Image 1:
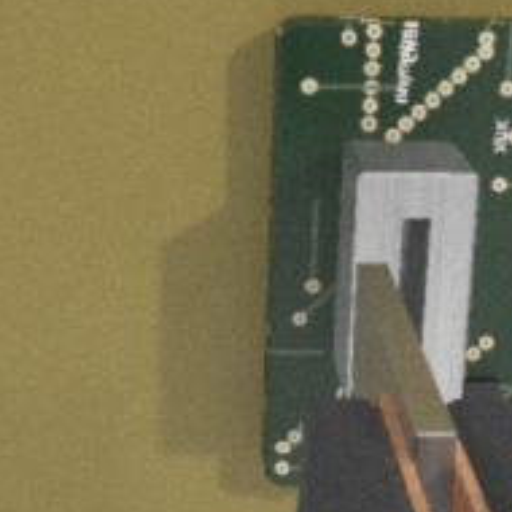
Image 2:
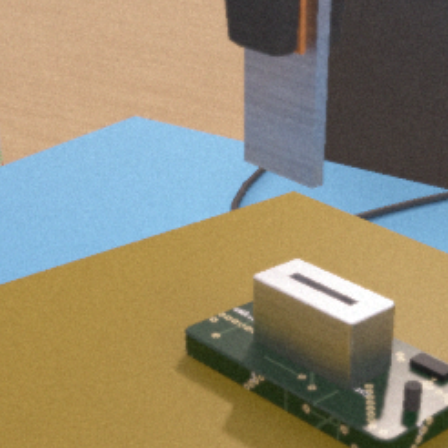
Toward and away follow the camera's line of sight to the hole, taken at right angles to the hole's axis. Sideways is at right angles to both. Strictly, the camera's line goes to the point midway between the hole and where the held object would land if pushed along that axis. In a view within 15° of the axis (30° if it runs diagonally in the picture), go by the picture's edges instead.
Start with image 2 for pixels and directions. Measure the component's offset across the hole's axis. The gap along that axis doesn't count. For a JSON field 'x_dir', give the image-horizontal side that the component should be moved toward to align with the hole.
right
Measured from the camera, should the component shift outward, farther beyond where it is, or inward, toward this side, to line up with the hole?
Outward
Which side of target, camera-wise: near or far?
Near.
